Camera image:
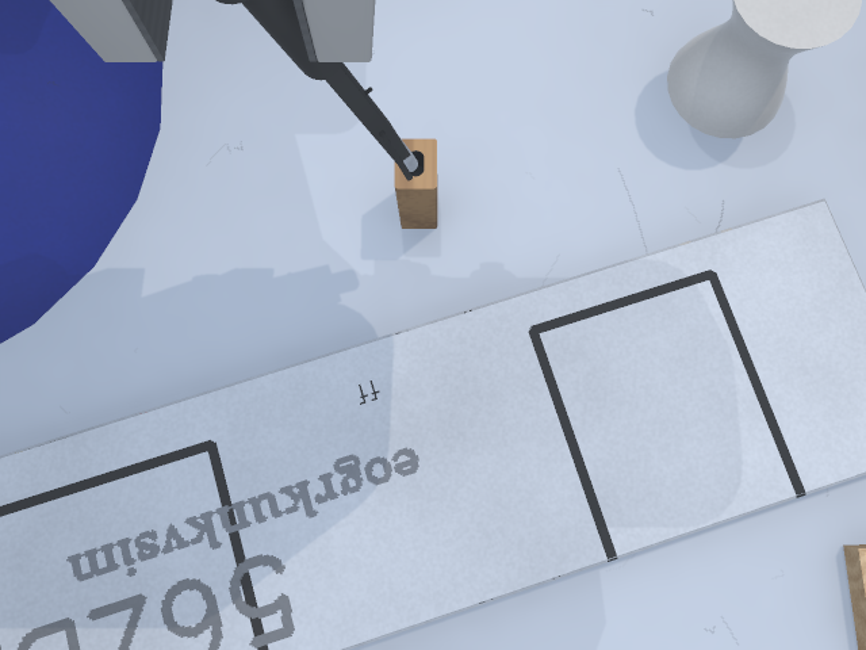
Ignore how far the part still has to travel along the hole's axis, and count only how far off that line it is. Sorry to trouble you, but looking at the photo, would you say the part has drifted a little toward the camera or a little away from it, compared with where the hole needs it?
toward
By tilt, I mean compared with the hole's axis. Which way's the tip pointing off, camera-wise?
Toward the camera.
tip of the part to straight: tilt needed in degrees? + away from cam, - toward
+8°
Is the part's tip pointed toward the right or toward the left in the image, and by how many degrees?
Toward the right, 20°
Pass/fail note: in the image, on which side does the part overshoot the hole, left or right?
Left
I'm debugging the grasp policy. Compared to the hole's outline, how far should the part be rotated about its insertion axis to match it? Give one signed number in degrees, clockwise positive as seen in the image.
30°
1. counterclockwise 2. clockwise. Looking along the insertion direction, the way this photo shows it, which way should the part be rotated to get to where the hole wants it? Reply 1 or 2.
2
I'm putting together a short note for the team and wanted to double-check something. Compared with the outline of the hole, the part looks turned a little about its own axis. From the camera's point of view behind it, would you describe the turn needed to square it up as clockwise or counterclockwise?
Clockwise
